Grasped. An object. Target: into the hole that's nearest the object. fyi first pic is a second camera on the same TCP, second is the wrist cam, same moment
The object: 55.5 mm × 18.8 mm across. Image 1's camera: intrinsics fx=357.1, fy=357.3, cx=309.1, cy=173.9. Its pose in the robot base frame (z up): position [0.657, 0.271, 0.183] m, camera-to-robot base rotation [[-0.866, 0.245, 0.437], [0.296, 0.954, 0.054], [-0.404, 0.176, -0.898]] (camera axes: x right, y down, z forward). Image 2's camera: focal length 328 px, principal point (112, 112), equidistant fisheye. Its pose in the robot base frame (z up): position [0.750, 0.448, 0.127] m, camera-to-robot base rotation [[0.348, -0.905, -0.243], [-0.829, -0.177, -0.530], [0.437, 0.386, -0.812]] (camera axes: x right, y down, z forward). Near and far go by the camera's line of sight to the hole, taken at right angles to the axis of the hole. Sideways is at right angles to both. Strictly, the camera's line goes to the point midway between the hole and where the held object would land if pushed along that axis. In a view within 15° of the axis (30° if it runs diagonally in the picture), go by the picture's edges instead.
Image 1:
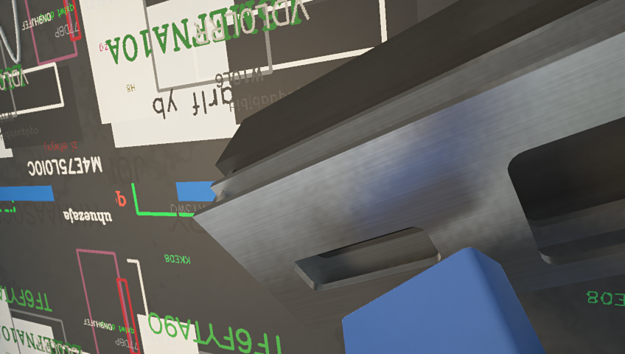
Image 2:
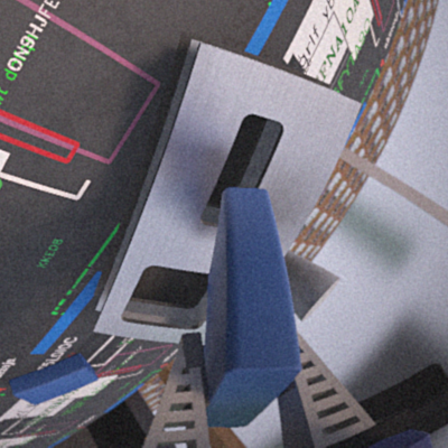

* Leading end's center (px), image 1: (414, 294)
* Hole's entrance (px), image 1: (361, 262)
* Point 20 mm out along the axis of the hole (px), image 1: (359, 306)
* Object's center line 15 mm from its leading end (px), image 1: (427, 340)
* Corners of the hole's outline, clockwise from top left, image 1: (287, 263), (421, 223), (444, 262), (315, 292)
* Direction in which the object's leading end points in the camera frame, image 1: [-0.04, -0.67, 0.74]
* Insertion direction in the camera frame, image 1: [0.16, -0.61, 0.78]
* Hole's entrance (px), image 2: (242, 176)
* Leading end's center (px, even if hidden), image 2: (236, 239)
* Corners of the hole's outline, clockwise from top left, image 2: (245, 111), (287, 124), (236, 230), (197, 223)
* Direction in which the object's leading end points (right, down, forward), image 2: [0.24, -0.36, 0.90]
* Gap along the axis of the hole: 20.0 mm
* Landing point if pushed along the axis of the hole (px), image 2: (225, 213)
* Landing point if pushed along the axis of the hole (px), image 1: (410, 248)
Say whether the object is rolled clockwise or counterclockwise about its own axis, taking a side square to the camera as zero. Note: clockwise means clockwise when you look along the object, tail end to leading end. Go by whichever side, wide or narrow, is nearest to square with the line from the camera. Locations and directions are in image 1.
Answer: Counterclockwise
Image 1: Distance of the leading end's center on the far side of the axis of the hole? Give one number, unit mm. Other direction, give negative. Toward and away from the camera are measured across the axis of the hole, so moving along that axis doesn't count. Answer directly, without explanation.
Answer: -9.3
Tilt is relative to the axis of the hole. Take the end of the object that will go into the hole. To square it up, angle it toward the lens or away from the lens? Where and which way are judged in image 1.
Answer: Away from the lens
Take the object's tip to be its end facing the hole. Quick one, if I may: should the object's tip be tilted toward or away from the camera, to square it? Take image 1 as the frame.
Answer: Away
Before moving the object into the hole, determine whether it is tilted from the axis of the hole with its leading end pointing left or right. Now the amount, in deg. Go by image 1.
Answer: Left, 11.1 degrees
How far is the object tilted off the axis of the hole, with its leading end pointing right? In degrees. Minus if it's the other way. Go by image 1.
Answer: -11.1
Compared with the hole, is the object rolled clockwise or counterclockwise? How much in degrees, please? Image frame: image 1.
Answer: Counterclockwise, 17.6 degrees
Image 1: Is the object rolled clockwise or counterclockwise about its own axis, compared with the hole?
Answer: Counterclockwise
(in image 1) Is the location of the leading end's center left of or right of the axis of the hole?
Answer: Right
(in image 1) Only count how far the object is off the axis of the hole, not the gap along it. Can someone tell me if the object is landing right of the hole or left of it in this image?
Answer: It's landing right of it.
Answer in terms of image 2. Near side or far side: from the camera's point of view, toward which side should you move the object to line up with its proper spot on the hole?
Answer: Near side
